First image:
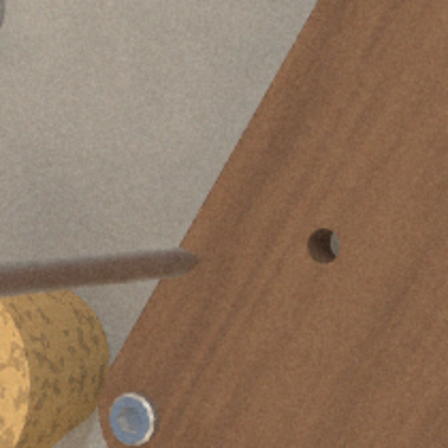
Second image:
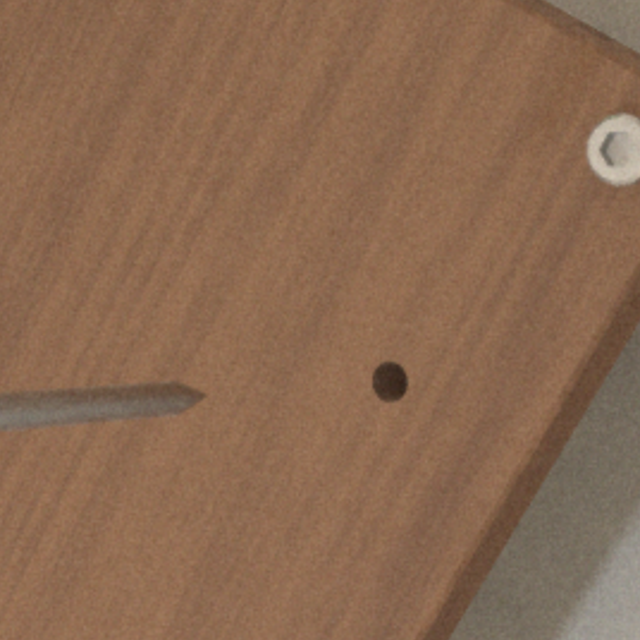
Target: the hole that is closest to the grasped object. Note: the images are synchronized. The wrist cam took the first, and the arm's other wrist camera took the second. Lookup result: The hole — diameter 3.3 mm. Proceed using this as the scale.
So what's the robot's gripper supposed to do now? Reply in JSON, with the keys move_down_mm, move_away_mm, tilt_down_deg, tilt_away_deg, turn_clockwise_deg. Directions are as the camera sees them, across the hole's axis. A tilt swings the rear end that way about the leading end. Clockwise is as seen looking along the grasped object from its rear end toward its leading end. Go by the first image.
{"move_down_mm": 0.0, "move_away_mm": 0.0, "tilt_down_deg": 0, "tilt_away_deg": -1, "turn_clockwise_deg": 0}
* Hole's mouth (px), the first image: (323, 245)
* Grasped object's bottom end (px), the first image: (200, 259)
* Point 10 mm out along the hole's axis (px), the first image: (278, 250)
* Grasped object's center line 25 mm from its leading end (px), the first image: (21, 277)
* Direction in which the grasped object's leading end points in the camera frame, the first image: [0.53, 0.05, 0.85]
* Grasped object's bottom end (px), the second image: (204, 395)
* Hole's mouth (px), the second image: (389, 382)
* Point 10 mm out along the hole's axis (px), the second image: (322, 386)
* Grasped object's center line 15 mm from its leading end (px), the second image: (68, 406)
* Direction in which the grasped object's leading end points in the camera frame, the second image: [0.65, 0.04, 0.76]
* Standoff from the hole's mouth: 25.1 mm
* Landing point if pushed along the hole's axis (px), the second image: (389, 382)
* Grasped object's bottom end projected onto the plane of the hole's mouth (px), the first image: (323, 245)
